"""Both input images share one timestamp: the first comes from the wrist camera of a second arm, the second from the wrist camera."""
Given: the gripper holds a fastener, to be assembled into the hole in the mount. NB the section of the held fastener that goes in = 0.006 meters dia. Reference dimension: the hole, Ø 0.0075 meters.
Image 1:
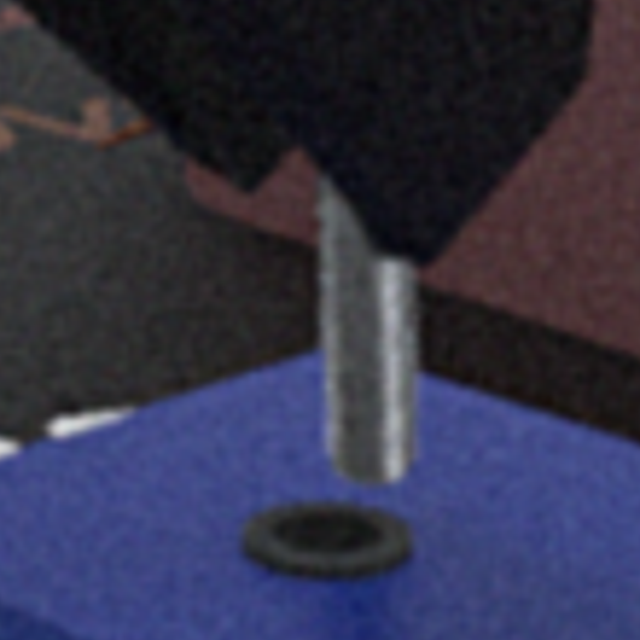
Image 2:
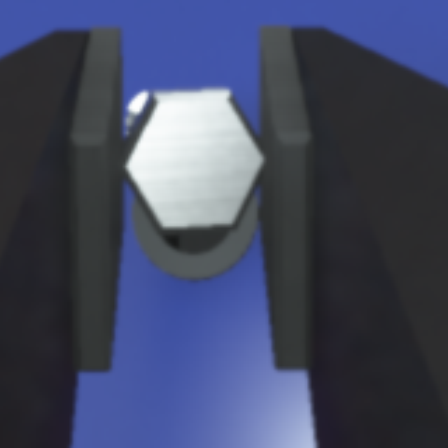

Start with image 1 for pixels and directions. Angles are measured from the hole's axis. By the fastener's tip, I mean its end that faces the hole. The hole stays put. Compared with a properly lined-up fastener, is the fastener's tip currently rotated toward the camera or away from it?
The tip is rotated 21° away from the camera.

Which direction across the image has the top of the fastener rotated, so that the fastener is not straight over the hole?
Left

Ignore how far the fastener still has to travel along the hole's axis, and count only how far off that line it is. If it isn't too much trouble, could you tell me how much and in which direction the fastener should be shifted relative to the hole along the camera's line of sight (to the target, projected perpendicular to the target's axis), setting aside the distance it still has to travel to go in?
7.5 mm toward the camera

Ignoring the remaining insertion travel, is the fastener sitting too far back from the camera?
Yes.

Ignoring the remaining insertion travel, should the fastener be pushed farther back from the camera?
No.

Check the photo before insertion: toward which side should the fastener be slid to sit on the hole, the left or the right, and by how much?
The left, 2.8 mm
